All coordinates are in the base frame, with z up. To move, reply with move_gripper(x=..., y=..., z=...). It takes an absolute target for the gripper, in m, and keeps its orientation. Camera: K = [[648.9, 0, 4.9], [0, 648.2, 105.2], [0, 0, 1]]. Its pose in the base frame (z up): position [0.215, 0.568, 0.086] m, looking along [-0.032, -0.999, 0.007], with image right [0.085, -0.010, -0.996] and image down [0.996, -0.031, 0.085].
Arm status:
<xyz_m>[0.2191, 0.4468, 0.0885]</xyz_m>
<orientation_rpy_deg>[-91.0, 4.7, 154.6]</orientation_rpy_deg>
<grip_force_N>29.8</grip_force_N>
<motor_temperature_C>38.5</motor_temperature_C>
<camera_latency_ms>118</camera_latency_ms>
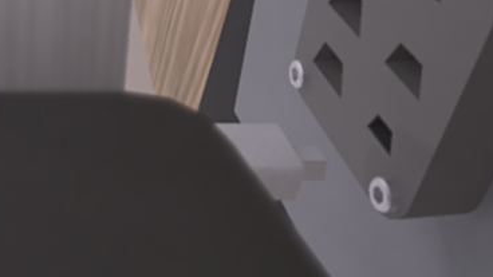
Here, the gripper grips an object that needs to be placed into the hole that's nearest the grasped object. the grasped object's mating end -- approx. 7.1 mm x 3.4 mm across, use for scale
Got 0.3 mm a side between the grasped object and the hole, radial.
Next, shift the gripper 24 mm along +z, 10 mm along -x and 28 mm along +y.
move_gripper(x=0.2091, y=0.4748, z=0.1125)

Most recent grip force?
29.8 N
